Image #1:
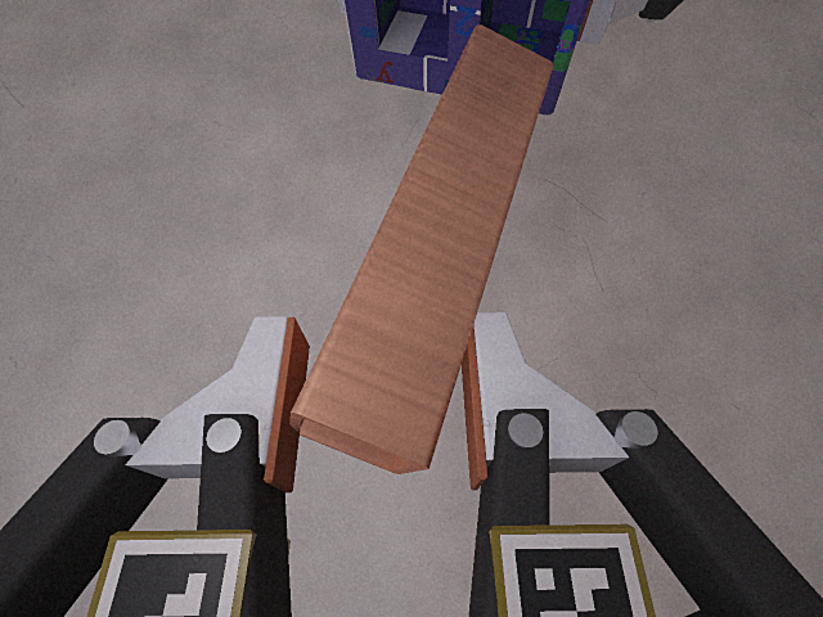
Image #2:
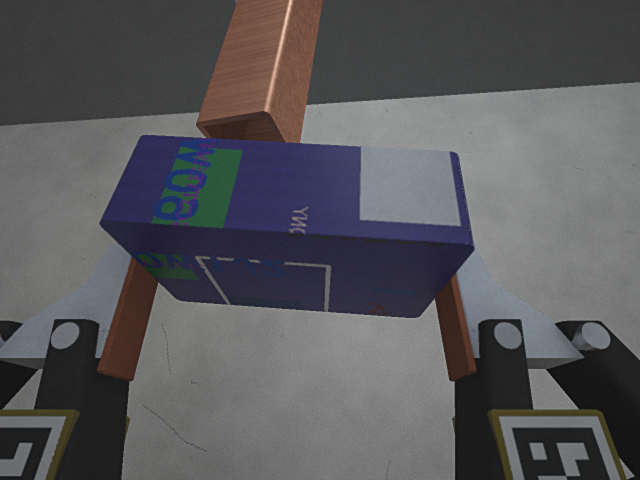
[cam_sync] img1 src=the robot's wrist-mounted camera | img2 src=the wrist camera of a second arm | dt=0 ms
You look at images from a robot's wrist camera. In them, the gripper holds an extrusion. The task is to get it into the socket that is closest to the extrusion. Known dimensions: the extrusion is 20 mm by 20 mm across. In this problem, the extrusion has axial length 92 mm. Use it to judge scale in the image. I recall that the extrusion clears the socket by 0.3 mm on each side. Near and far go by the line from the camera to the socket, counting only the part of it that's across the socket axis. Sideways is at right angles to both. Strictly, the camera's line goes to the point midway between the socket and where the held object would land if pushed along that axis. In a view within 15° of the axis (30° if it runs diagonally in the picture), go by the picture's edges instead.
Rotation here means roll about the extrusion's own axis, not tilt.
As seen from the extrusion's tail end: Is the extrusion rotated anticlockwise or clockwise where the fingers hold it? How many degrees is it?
17 degrees clockwise
